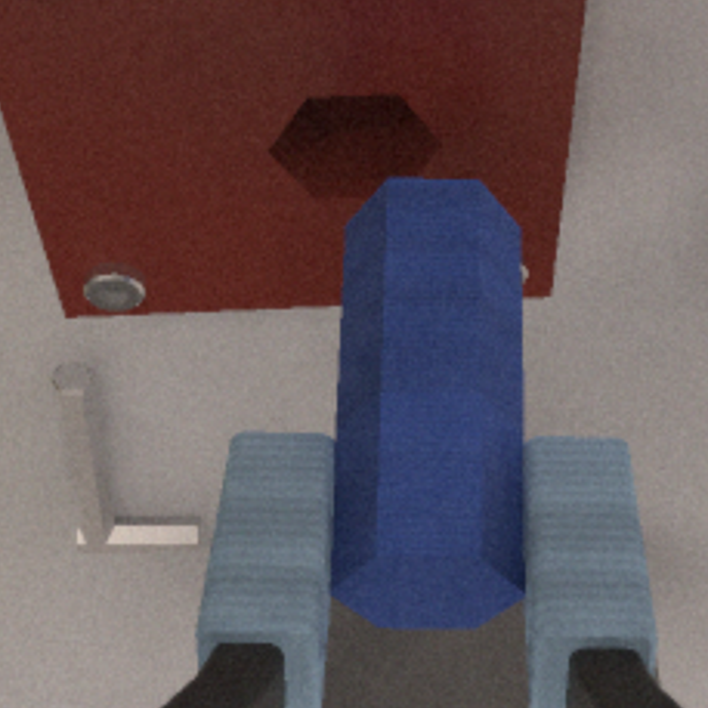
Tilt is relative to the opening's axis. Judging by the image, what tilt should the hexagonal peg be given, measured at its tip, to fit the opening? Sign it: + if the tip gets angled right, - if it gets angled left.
-4°
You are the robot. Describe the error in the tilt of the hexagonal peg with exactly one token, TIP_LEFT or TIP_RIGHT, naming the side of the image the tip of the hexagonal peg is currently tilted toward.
TIP_RIGHT
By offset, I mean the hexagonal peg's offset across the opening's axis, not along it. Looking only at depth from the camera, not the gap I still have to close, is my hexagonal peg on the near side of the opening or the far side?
It's on the far side.
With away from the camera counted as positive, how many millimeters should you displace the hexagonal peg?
-1.8 mm
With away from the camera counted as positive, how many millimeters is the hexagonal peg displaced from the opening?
1.8 mm
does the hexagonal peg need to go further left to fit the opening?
yes
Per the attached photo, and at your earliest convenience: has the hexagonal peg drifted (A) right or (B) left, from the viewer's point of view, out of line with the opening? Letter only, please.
A
